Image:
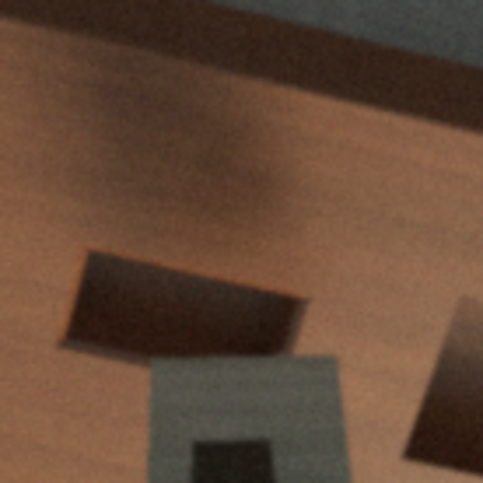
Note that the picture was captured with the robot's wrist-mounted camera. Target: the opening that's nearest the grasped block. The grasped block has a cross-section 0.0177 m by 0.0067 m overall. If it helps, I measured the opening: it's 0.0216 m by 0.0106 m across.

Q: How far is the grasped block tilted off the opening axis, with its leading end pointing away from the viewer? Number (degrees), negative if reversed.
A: 0

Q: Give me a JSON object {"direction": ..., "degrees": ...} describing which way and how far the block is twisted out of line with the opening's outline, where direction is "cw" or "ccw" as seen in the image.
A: {"direction": "ccw", "degrees": 17}
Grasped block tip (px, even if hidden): [244, 384]
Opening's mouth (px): [181, 322]
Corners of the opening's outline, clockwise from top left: [88, 252], [301, 301], [272, 389], [63, 342]
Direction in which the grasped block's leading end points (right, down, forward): [0.00, -0.42, 0.91]
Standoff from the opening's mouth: 0.9 cm
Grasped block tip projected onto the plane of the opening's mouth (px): [242, 336]
